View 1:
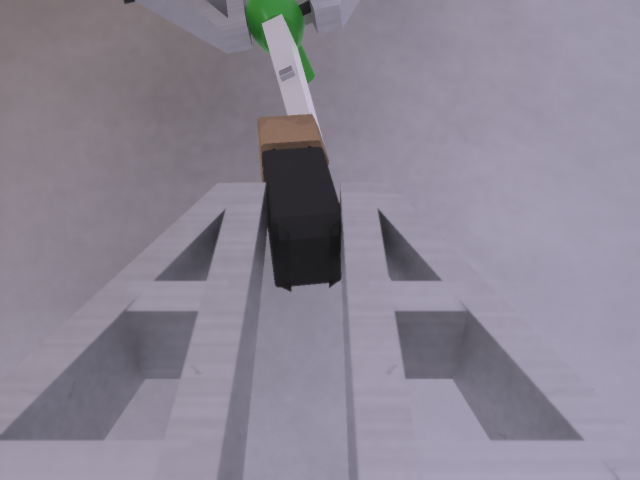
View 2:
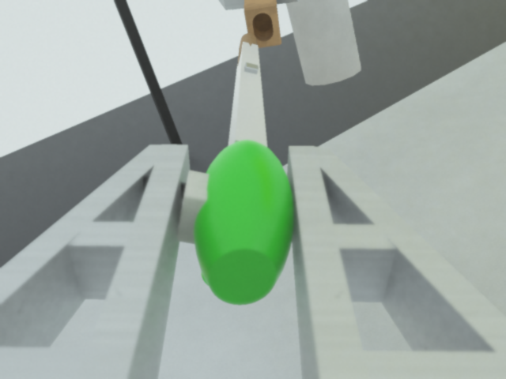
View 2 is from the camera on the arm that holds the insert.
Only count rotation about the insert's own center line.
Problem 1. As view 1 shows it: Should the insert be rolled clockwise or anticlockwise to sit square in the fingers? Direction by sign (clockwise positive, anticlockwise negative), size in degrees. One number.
13
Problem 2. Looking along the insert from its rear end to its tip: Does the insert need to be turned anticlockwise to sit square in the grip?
Yes
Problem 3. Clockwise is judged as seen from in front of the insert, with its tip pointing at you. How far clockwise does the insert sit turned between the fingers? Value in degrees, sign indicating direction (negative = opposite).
-13
